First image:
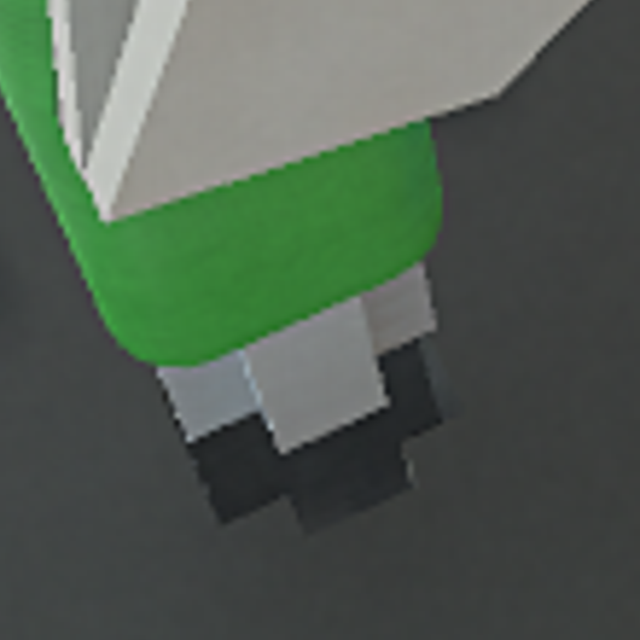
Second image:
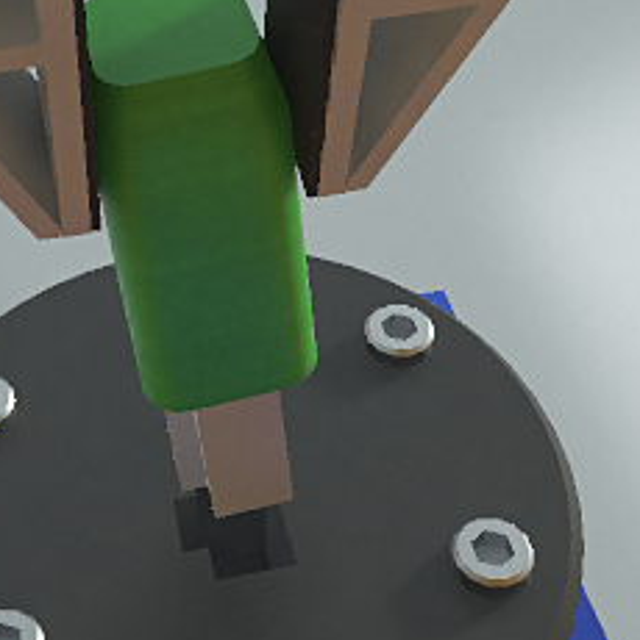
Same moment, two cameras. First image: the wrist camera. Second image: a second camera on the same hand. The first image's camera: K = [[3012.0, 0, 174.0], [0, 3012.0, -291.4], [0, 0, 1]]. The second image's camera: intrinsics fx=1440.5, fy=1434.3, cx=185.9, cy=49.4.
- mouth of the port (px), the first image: [312, 402]
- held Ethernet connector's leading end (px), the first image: [283, 320]
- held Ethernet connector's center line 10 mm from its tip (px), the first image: [253, 227]
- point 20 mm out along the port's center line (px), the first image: [234, 190]
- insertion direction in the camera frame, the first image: [0.19, 0.61, 0.77]
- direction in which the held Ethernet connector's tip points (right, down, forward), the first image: [0.15, 0.54, 0.82]
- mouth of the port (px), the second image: [241, 513]
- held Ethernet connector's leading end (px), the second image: [239, 454]
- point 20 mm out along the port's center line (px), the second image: [237, 360]
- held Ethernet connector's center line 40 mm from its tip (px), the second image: [179, 95]
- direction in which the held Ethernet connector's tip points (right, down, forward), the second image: [0.13, 0.79, 0.60]
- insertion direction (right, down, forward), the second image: [0.04, 0.81, 0.58]
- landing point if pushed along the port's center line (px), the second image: [241, 514]
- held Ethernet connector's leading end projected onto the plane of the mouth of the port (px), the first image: [313, 402]
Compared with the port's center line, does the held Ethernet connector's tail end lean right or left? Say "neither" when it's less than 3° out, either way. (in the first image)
neither
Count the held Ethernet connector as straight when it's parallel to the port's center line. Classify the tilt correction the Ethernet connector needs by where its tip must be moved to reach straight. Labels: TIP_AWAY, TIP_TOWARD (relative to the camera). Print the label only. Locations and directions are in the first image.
TIP_TOWARD
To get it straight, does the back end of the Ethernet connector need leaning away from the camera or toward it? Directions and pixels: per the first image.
Away from the camera
